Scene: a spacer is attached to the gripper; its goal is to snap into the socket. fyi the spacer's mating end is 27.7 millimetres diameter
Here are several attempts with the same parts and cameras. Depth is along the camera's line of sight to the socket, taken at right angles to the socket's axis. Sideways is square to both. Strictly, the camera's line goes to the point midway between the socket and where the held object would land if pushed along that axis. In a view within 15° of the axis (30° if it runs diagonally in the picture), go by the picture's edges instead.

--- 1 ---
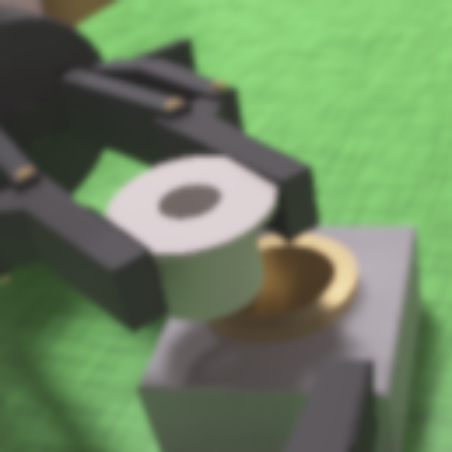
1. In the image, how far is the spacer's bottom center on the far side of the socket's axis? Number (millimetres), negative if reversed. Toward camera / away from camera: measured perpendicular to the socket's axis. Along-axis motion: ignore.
-8.9
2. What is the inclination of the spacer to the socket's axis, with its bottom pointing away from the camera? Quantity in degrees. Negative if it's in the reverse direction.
3
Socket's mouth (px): (275, 278)

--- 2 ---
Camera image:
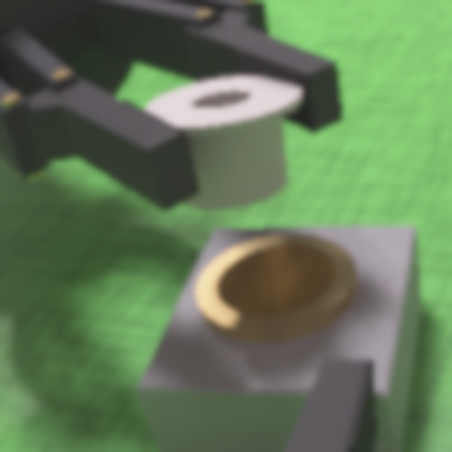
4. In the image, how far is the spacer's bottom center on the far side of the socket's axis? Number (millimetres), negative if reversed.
10.4
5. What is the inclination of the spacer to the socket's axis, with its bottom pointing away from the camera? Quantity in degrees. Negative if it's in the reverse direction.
-6
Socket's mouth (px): (275, 278)

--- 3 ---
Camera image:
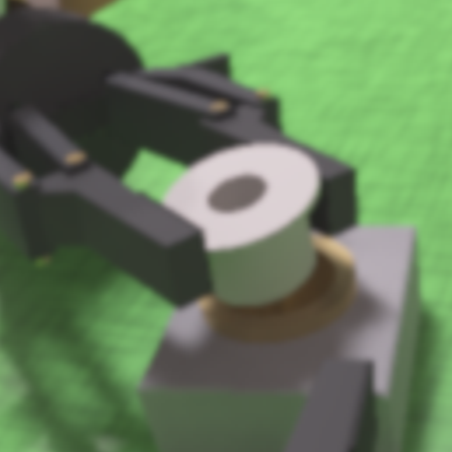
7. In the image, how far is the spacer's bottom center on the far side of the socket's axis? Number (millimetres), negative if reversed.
-0.3
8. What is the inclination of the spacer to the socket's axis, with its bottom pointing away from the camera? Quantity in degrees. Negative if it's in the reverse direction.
7
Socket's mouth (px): (275, 278)

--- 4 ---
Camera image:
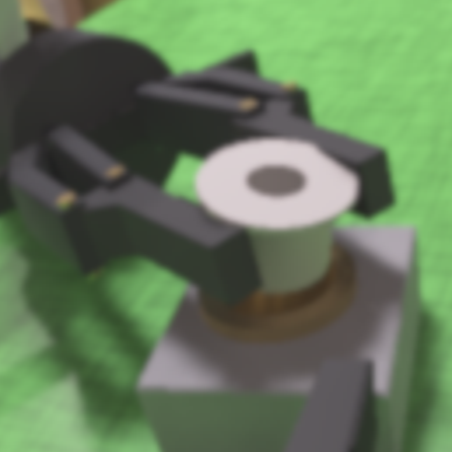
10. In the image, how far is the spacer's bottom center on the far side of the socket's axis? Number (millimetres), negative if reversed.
2.5
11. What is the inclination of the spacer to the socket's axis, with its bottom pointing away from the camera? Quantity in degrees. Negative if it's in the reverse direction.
5
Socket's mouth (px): (275, 278)

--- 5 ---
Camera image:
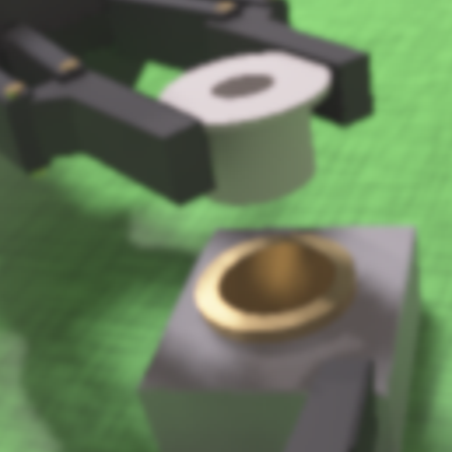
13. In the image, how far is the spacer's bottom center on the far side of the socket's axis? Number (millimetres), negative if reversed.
0.0
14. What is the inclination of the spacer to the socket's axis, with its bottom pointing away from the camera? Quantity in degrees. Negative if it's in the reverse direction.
0
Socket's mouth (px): (275, 278)

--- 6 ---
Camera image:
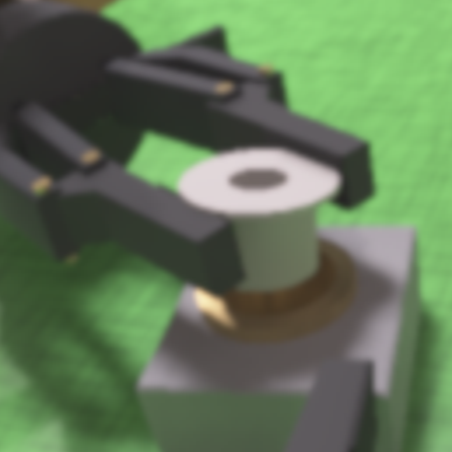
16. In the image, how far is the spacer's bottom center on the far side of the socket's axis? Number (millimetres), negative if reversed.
1.0
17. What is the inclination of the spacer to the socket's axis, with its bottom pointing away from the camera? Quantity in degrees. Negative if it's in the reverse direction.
-5
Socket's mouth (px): (275, 278)

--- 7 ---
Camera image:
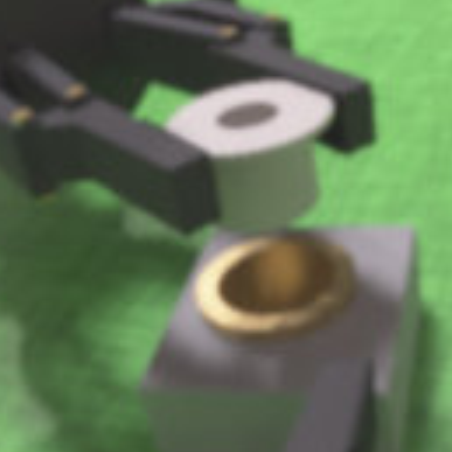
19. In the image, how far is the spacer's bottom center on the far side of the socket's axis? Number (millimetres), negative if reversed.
0.0
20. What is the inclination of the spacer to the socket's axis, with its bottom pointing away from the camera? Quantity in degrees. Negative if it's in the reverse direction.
0
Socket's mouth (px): (275, 278)

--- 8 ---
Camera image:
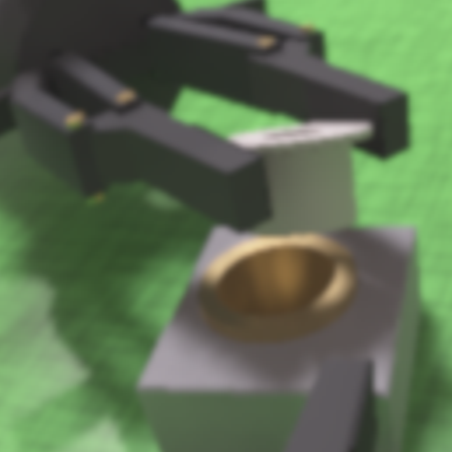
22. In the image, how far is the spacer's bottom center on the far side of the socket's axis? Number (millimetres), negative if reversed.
2.9
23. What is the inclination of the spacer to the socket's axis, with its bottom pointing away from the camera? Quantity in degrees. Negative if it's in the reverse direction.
-20
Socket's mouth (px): (275, 278)
